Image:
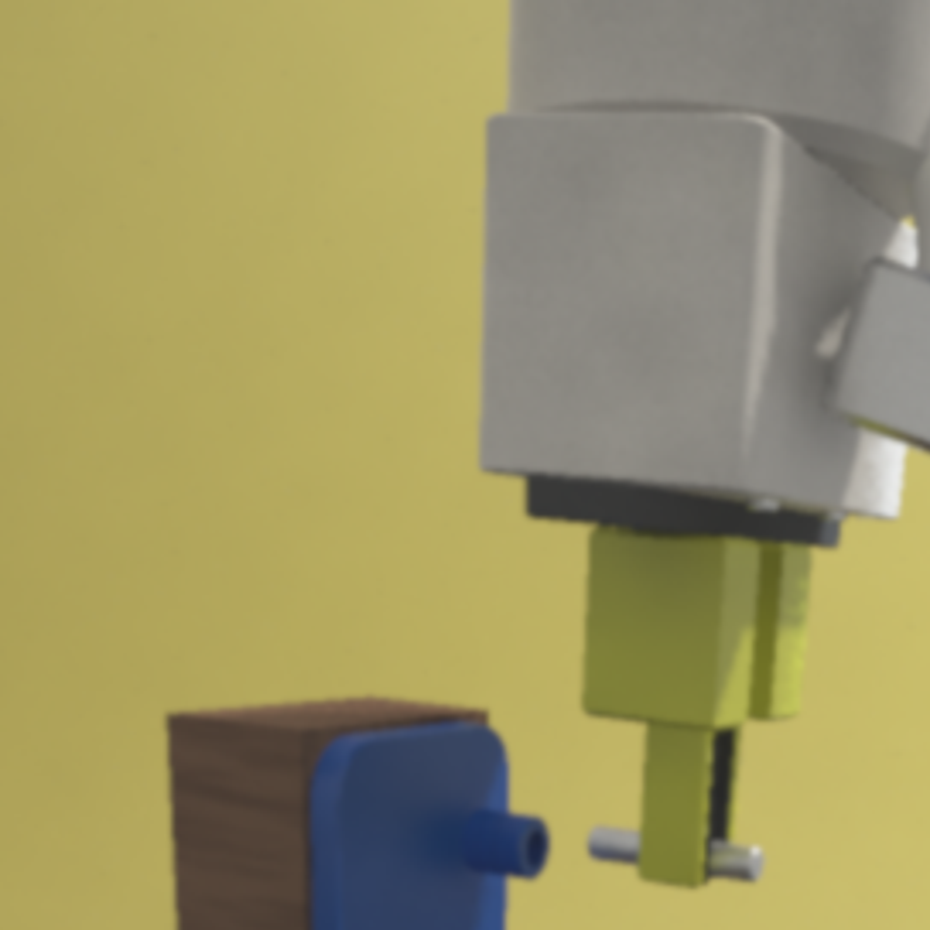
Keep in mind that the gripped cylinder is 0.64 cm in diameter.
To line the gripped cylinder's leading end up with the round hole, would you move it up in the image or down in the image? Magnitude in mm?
2.6 mm down

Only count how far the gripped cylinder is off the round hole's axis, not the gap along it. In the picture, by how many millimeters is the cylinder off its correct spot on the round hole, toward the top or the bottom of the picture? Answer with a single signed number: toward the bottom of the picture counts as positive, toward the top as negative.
-2.6 mm

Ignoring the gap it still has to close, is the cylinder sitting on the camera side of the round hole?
No

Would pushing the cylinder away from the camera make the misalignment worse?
Yes
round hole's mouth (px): [535, 848]
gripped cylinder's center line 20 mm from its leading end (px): [693, 856]
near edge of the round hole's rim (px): [526, 847]
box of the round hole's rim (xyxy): [526, 829, 545, 867]
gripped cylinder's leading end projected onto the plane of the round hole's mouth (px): [544, 835]
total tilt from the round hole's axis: 0°
